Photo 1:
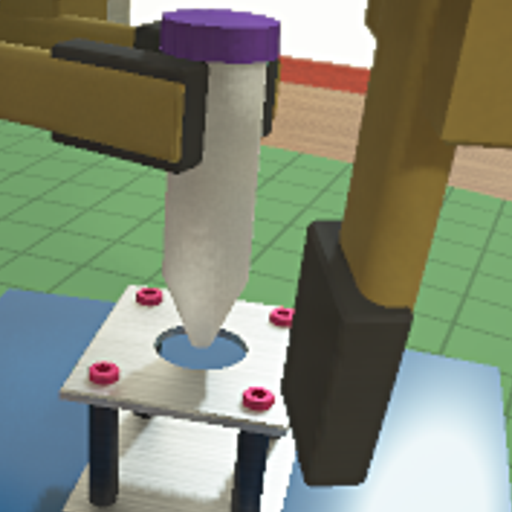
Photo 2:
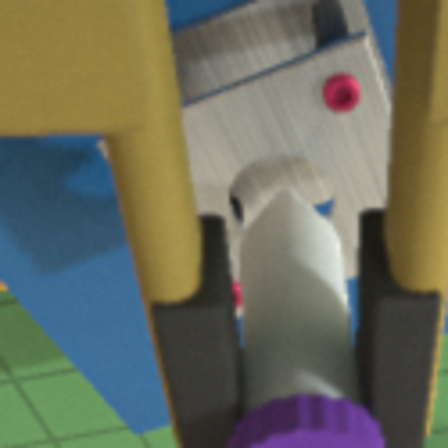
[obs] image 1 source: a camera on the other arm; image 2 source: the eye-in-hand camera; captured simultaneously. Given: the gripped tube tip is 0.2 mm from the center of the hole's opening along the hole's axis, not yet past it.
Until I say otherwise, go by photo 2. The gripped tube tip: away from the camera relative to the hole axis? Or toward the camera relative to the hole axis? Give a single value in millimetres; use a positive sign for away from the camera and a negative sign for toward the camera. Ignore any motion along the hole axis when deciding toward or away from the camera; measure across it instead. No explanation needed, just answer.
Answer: 0
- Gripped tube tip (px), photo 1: (200, 343)
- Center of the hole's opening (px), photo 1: (201, 346)
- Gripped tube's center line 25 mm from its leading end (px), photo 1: (210, 200)
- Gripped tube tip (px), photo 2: (286, 199)
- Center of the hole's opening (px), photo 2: (282, 202)
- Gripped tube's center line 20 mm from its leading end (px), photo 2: (293, 285)
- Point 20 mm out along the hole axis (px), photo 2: (288, 288)
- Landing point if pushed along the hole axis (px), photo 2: (286, 199)
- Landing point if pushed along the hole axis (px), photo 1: (200, 343)
